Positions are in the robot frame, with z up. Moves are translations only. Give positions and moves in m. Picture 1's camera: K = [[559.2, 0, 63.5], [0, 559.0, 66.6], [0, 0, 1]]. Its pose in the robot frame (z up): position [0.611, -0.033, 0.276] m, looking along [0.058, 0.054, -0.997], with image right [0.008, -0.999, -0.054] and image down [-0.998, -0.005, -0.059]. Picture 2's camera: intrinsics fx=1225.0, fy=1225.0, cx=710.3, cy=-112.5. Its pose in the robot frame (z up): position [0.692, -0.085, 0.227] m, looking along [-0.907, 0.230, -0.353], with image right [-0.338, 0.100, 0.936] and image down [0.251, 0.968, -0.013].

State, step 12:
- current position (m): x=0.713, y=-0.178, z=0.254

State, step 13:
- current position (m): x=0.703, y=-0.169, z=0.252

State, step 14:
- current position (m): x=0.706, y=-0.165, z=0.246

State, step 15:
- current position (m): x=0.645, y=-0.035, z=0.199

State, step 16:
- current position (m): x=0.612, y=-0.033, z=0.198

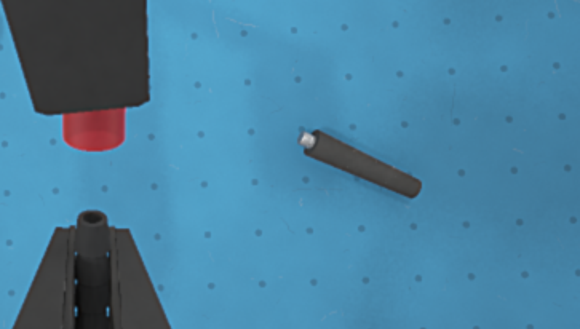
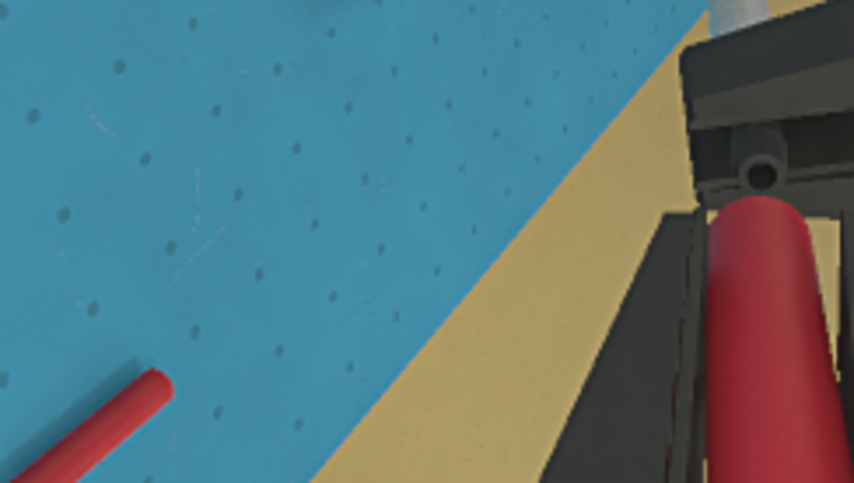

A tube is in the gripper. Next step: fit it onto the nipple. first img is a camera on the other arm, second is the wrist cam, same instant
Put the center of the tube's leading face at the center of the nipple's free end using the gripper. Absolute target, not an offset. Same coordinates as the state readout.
x=0.600, y=-0.033, z=0.195
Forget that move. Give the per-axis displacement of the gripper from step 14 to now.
x=-0.094, y=0.132, z=-0.048
